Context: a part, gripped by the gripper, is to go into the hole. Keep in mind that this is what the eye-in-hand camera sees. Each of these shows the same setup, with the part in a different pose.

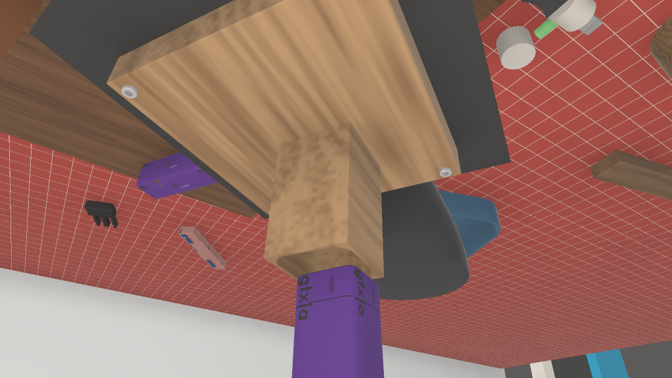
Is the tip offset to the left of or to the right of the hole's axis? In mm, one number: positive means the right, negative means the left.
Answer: +4.6

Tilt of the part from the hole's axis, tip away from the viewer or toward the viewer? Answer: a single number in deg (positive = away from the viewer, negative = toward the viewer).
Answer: +1

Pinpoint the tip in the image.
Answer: (338, 281)

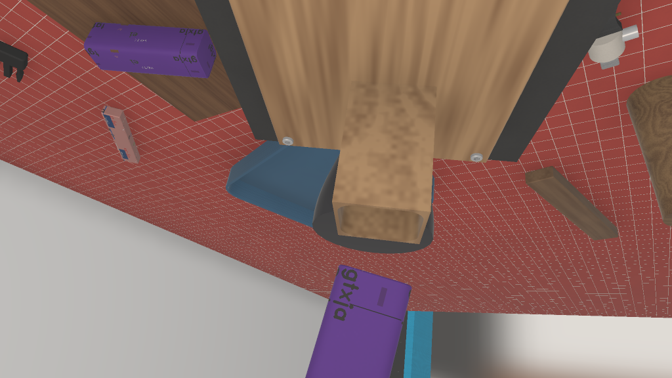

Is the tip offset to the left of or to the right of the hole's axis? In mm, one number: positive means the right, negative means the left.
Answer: +0.1

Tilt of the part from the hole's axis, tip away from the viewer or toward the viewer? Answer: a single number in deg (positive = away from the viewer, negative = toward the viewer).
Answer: -9

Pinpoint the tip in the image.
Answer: (374, 277)

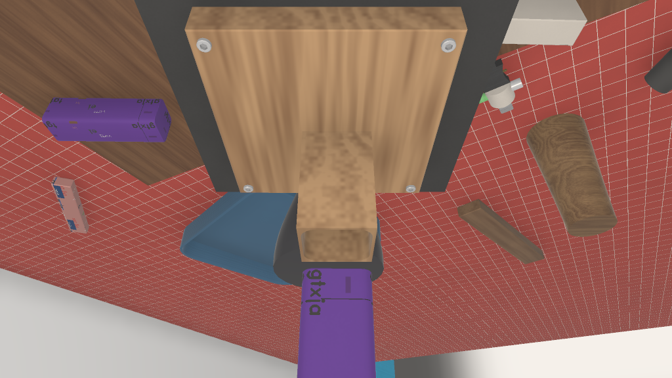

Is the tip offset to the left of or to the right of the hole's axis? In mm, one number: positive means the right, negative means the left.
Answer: 0.0

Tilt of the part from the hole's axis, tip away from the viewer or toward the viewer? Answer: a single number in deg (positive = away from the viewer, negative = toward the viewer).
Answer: -1

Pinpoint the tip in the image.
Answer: (336, 280)

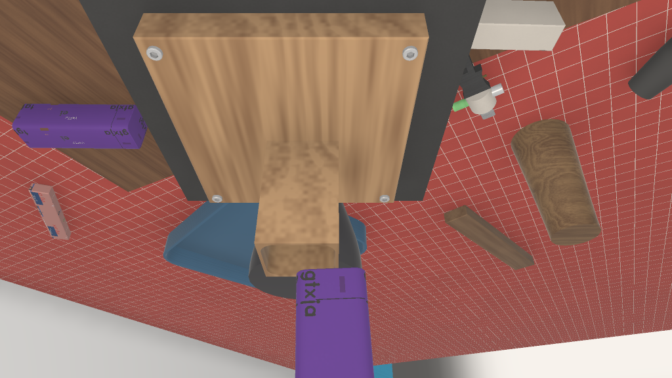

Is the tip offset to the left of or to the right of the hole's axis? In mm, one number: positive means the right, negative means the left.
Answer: +12.0

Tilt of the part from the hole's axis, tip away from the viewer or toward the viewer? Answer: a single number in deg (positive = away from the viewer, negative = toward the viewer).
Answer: -1

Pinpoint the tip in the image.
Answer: (331, 280)

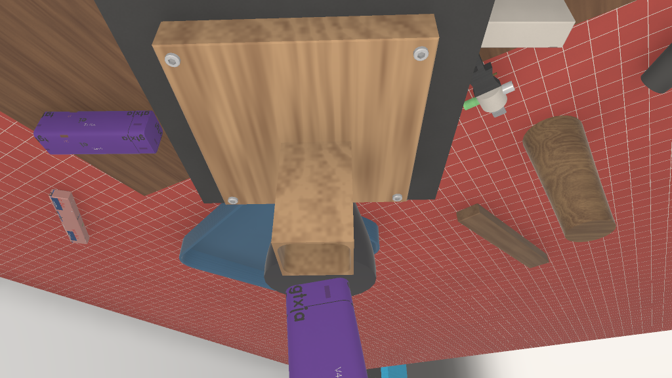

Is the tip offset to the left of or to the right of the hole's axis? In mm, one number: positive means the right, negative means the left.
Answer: +2.3

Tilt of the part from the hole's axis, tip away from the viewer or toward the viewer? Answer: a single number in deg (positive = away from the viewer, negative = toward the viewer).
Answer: +19

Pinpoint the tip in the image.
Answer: (320, 301)

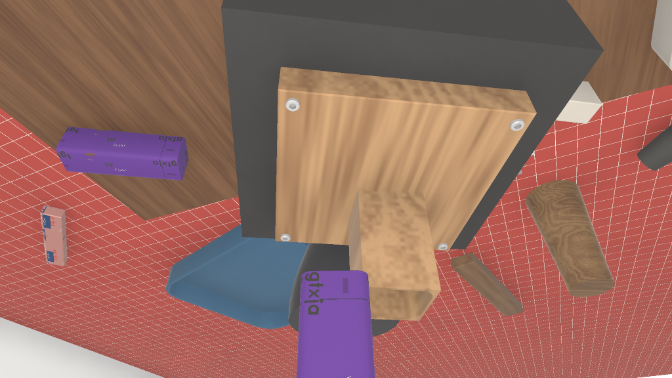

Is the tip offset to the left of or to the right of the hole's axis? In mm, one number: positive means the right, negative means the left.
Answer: -22.3

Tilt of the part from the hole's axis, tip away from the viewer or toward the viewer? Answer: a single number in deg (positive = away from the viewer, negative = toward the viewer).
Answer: 0

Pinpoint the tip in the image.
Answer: (334, 285)

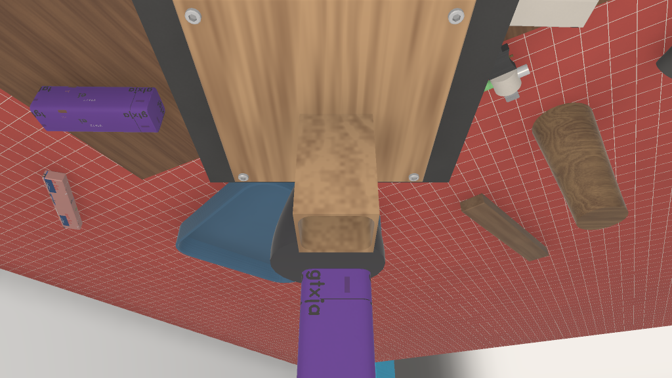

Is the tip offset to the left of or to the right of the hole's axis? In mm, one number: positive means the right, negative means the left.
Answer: 0.0

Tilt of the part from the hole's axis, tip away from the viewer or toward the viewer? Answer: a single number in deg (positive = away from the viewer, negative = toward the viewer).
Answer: 0

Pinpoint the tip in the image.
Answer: (336, 281)

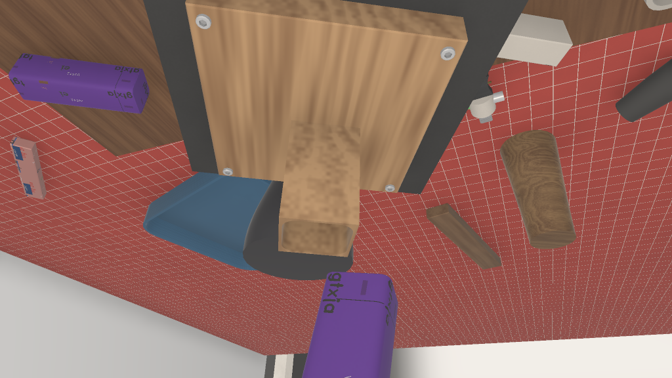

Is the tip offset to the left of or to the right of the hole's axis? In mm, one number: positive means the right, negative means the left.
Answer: +19.0

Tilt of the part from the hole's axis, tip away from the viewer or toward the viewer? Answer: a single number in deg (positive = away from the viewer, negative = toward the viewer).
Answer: +8

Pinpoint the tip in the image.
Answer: (363, 289)
